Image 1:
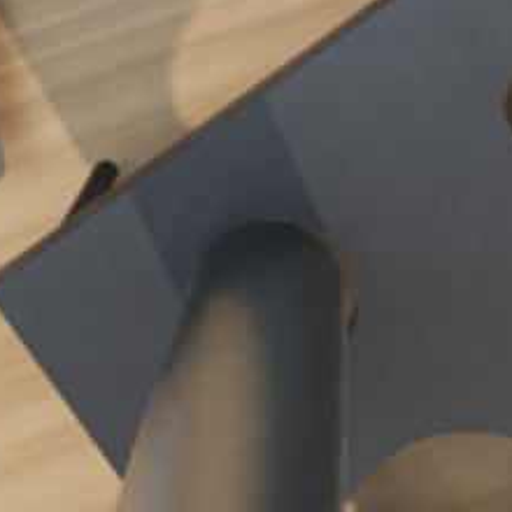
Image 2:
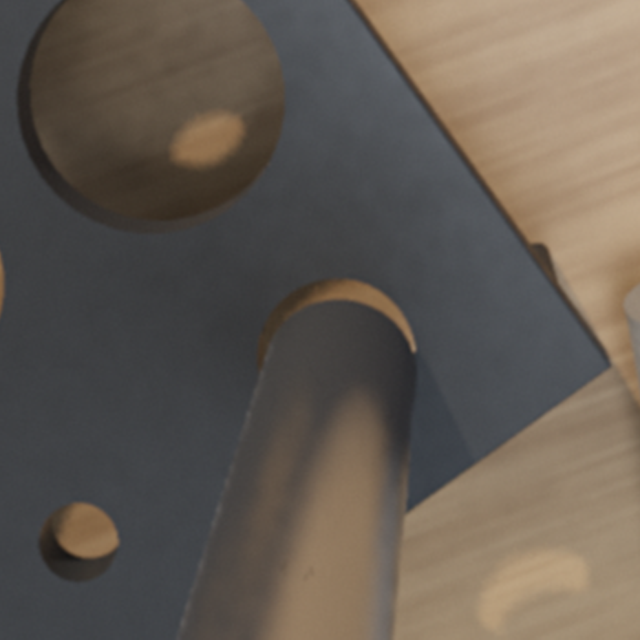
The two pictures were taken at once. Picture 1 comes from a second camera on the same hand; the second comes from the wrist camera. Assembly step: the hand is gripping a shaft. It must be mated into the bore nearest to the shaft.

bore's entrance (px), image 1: (274, 301)
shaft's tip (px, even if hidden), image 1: (266, 299)
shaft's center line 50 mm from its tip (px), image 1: (240, 462)
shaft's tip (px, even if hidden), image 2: (341, 366)
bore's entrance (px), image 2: (336, 357)
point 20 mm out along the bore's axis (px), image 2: (326, 415)
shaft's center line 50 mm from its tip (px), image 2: (297, 586)
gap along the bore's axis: 1 mm
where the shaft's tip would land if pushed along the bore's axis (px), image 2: (342, 363)
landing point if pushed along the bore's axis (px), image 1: (267, 295)
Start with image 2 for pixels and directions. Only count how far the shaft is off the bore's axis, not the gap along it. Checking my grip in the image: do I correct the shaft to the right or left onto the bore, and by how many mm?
Left, 1 mm
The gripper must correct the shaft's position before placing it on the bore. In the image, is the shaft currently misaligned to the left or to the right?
To the right
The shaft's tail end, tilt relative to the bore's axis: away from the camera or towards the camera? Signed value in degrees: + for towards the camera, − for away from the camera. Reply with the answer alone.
-6
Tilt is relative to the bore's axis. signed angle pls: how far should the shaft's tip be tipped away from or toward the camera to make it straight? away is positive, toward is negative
+6°
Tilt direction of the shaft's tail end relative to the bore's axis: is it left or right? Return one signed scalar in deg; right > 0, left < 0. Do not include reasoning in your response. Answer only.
-1
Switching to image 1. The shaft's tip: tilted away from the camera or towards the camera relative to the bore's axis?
away
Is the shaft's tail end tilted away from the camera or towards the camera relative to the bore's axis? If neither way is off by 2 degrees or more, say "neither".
towards
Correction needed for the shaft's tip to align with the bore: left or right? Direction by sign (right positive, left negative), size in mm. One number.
1
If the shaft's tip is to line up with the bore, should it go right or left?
right
